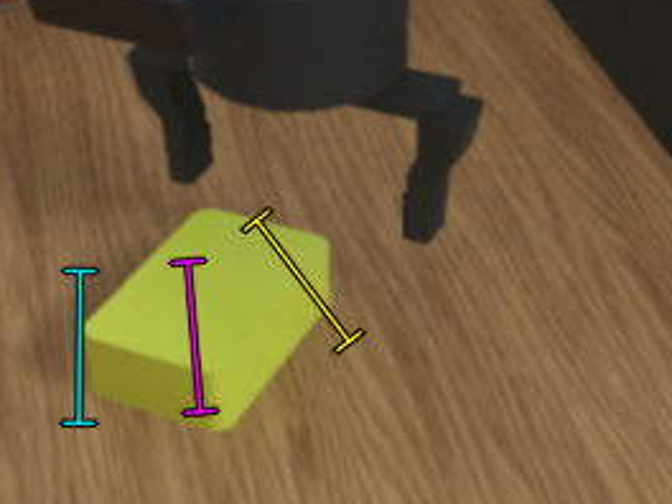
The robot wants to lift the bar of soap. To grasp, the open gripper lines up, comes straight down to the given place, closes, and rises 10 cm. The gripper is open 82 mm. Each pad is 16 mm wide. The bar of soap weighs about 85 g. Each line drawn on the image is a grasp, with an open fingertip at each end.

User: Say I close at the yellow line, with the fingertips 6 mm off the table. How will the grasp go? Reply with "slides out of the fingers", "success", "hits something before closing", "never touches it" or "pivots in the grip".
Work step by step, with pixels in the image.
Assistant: Open fingertips: (256, 220) and (349, 341)
Way in: clear.
The fingers overlap it by 18 mm from their tips.
They meet a corner or a slope.
That's too steep for friction to hold.
Answer: slides out of the fingers
